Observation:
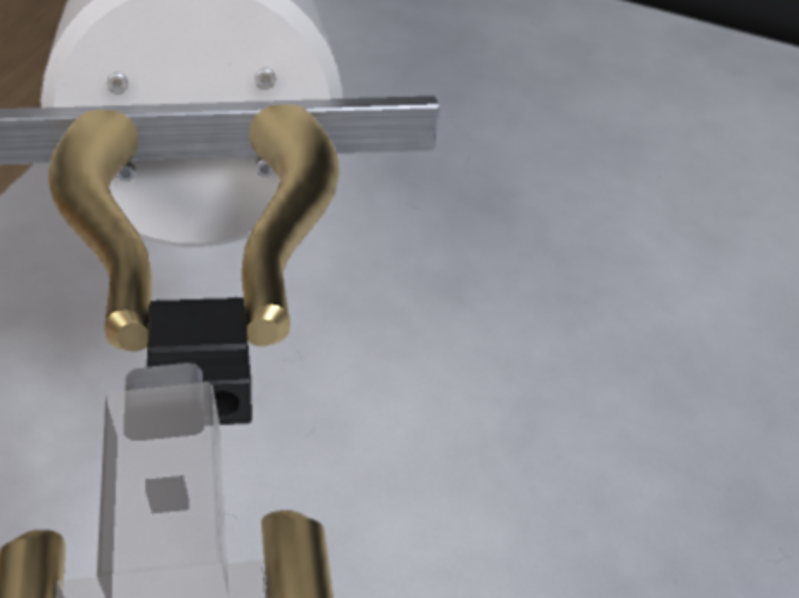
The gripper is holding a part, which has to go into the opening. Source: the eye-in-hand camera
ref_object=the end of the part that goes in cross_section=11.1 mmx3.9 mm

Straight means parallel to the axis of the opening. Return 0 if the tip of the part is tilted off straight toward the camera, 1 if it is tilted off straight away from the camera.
0

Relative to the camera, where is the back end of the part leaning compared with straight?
Away from the camera

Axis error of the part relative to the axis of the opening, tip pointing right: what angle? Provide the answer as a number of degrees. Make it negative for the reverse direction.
-1

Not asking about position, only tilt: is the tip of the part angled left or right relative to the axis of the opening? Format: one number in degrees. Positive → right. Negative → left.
-1

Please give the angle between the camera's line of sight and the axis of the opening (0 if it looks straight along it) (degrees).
41°

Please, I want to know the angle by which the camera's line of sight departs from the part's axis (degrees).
49°

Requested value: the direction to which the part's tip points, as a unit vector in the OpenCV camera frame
[-0.06, -0.72, 0.69]

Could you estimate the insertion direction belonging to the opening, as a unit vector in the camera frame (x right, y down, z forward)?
[-0.05, -0.60, 0.80]

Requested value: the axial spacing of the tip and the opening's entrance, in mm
7 mm

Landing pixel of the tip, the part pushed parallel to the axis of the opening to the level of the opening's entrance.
(164, 344)

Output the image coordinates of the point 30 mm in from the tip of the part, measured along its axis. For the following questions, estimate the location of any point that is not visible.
(164, 560)

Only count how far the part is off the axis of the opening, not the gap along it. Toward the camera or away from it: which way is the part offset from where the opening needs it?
Toward

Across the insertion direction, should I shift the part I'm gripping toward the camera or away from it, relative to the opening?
I should shift it away from the camera.

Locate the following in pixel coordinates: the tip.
(163, 374)

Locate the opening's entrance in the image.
(199, 405)

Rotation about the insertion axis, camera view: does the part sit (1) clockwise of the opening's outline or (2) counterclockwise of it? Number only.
2

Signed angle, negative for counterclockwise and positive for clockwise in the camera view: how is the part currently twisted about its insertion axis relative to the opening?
-5°

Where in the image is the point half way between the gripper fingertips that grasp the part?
(162, 533)
